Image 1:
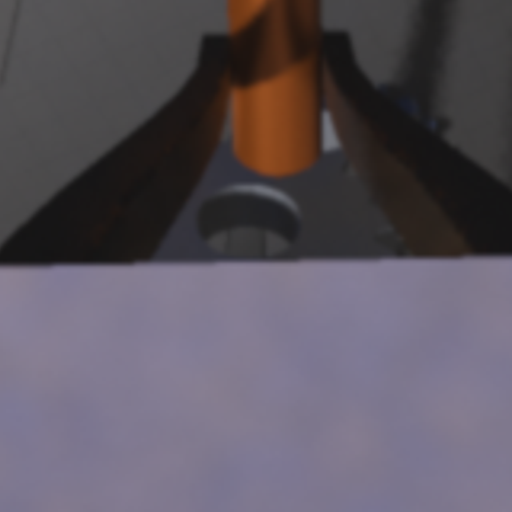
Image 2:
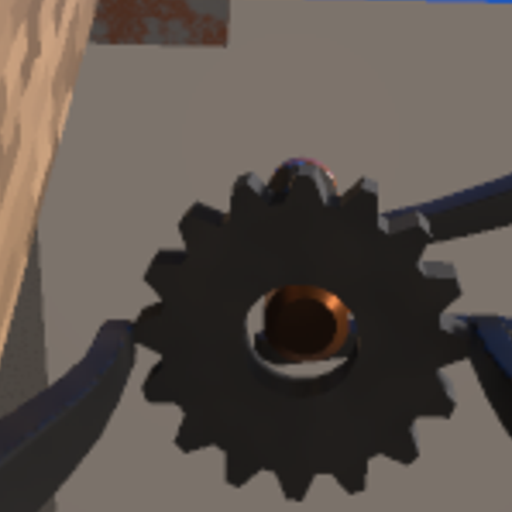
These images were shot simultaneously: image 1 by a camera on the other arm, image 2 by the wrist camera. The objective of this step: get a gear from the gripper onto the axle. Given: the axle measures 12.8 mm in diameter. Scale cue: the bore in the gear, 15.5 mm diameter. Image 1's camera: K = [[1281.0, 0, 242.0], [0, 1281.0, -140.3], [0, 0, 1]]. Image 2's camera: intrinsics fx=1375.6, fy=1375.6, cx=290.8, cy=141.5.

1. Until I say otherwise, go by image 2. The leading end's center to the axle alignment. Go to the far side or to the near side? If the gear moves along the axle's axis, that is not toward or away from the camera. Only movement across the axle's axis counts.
Far side

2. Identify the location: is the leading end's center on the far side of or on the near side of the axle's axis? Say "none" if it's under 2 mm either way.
Near side
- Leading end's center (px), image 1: (248, 220)
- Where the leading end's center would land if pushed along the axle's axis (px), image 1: (246, 156)
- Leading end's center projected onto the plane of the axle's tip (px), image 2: (302, 296)
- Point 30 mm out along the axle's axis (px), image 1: (283, 321)
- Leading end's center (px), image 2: (303, 323)
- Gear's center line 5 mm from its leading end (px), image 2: (301, 334)
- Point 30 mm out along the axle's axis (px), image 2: (308, 409)
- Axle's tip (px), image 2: (306, 326)

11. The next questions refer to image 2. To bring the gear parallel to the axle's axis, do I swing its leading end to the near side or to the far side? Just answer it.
Near side

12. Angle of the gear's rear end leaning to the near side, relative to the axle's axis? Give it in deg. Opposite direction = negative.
3.0
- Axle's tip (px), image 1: (278, 157)
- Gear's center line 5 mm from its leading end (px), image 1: (247, 246)

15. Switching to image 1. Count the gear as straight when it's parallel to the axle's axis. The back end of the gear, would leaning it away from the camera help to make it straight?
No
